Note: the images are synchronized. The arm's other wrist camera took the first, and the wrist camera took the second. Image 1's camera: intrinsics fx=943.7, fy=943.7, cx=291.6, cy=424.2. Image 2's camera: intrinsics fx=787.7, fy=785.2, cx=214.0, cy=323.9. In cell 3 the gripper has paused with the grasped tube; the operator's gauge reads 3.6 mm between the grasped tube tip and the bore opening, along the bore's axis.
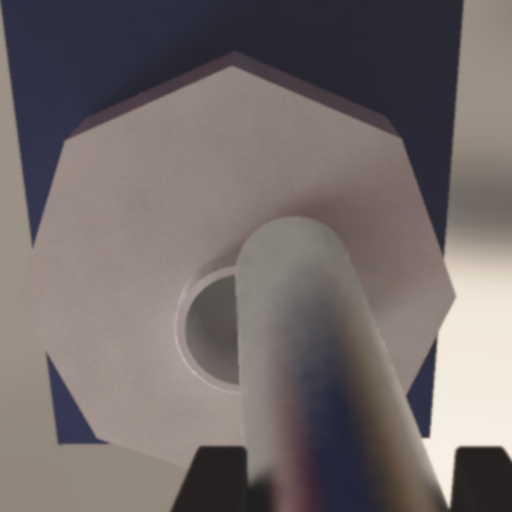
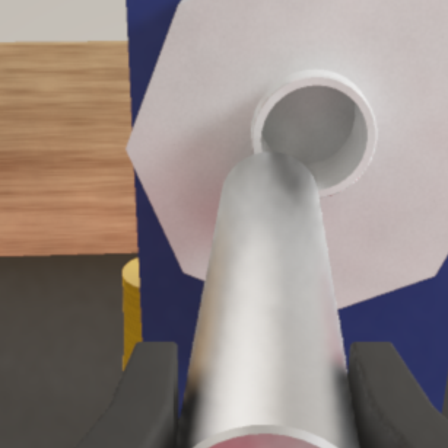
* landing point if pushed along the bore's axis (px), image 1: (293, 268)
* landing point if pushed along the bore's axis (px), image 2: (269, 194)
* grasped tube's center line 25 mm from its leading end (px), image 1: (303, 318)
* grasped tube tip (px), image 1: (293, 273)
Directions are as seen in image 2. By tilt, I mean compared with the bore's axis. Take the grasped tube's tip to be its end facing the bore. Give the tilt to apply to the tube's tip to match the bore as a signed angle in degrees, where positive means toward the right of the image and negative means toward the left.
-1.9°
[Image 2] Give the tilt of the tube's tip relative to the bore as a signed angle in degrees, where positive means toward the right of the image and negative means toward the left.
+1.9°
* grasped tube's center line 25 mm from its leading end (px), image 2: (269, 236)
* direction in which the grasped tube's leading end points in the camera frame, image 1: [-0.07, -0.46, 0.89]
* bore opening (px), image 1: (244, 331)
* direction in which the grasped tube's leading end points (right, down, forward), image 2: [0.07, -0.46, 0.88]
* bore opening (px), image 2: (314, 139)
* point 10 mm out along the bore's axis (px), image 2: (317, 150)
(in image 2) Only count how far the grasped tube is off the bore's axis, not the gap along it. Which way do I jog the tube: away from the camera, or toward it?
toward
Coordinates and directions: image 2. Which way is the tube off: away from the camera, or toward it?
away
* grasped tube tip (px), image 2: (269, 199)
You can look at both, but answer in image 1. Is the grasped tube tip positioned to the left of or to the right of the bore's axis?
right
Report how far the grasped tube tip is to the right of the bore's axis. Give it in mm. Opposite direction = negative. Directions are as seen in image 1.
+10
